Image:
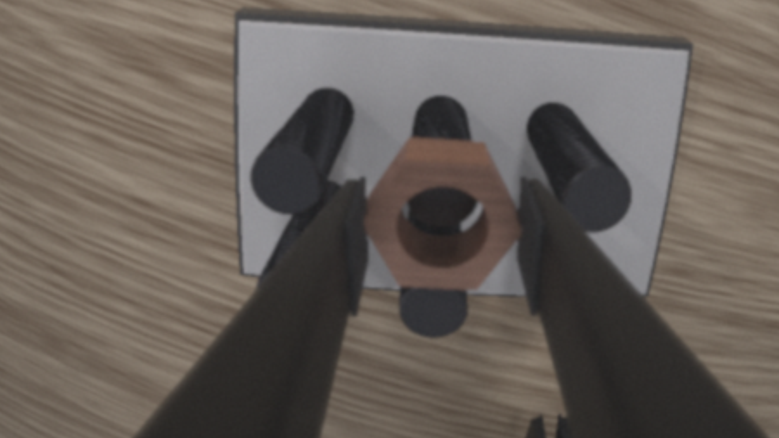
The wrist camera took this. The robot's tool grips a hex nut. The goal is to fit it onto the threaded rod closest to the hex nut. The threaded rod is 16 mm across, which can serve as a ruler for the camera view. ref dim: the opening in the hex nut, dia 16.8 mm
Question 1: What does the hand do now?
It's lined up and straight, so guide it straight on.
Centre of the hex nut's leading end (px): (441, 199)
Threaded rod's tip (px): (442, 194)
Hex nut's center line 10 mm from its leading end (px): (442, 220)
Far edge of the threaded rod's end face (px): (443, 226)
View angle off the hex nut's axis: 23.1°
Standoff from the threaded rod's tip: 2.3 mm
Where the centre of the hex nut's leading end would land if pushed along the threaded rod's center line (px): (441, 195)
